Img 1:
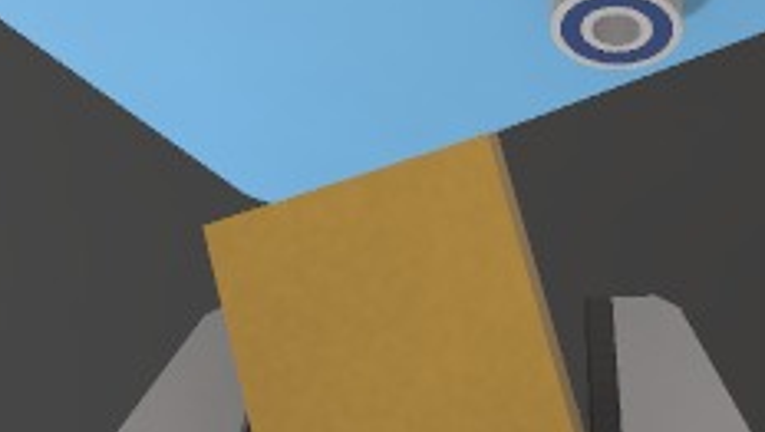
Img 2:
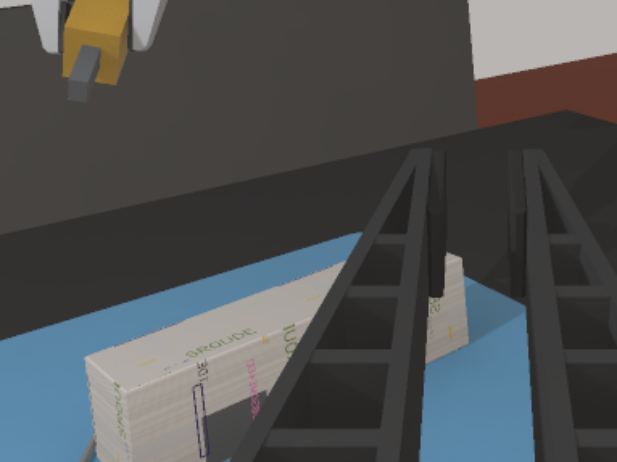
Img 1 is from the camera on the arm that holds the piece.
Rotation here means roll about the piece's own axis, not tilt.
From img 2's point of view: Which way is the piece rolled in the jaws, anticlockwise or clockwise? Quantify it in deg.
Clockwise, 17 degrees
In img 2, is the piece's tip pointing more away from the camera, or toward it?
Toward
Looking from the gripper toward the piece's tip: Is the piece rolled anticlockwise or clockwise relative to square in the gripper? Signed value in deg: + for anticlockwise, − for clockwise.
17
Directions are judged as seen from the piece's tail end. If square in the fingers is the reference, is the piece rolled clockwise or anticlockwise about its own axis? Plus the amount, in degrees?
Anticlockwise, 17 degrees
